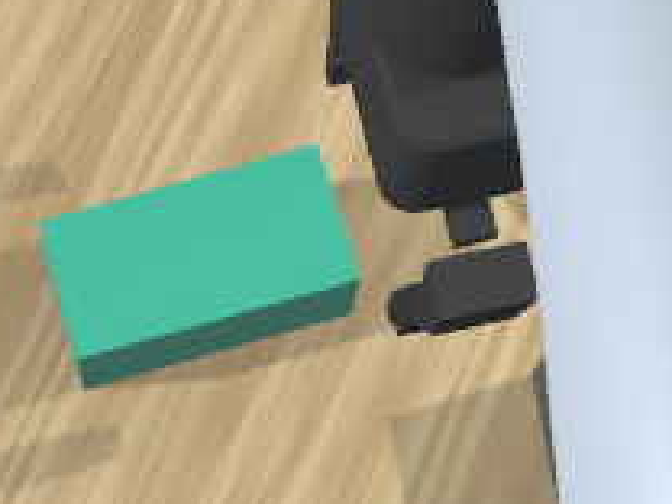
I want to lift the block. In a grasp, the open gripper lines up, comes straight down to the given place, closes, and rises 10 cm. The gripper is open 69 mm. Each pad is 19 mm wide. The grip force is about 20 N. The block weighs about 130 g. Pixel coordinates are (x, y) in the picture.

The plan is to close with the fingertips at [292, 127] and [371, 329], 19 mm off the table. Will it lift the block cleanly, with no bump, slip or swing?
Yes
